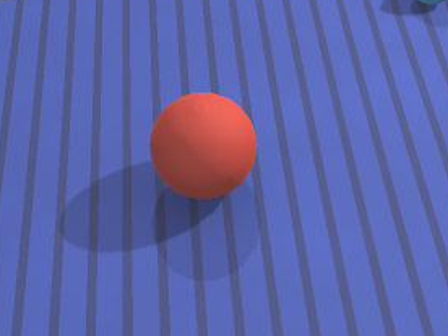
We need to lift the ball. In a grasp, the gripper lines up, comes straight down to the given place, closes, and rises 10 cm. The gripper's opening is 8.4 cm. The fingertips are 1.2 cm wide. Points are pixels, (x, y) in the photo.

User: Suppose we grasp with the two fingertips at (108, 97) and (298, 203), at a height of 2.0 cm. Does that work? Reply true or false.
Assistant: true
